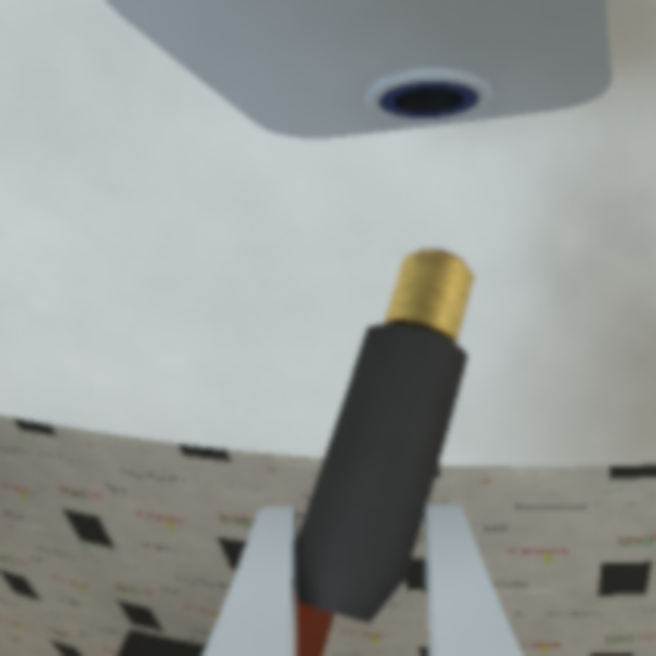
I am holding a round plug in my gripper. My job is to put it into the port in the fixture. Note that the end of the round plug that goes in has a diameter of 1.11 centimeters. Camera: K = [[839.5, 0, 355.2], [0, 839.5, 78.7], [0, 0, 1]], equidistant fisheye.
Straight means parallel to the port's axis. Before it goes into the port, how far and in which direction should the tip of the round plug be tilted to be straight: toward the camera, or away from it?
14.4° toward the camera
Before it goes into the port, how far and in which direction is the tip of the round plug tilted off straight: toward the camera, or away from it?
14.4° away from the camera
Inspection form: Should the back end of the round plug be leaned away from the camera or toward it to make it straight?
The back end should be leaned 14.4° away from the camera.
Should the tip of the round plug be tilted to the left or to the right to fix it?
The tip should be tilted to the left.
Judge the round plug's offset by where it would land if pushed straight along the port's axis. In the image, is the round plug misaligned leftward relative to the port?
No
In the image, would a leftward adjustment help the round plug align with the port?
Yes
